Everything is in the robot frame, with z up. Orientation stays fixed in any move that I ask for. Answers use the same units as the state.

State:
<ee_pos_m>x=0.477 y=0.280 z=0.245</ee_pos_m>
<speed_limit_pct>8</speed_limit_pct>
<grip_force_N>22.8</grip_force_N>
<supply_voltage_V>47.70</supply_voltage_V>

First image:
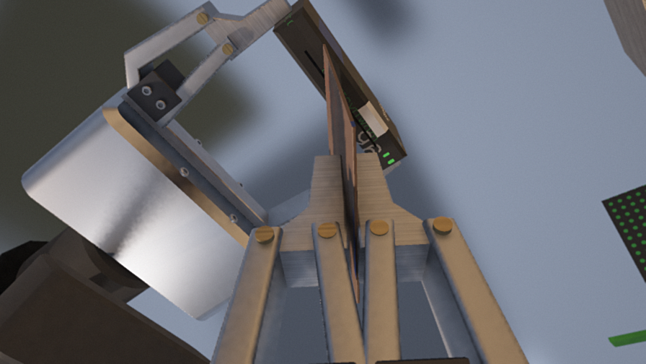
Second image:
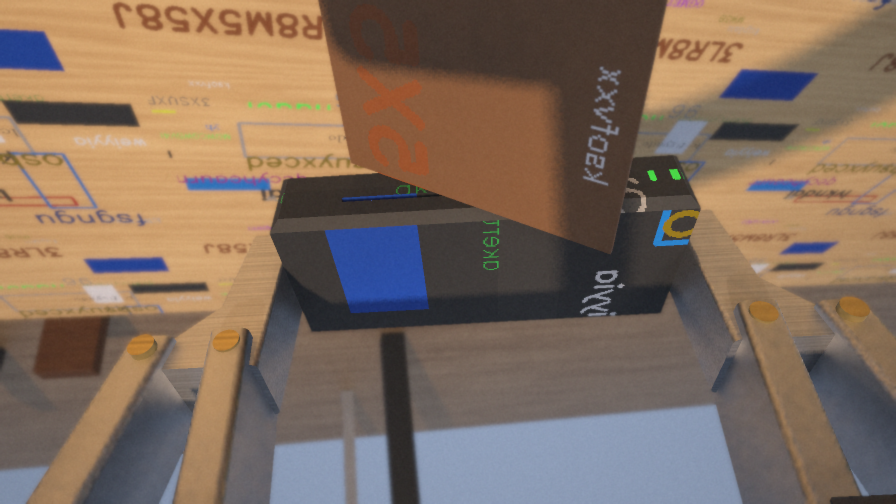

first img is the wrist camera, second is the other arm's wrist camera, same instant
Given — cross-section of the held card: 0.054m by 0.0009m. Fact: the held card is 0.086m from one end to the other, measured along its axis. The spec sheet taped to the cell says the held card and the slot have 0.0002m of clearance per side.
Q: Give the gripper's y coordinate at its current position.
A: 0.280 m
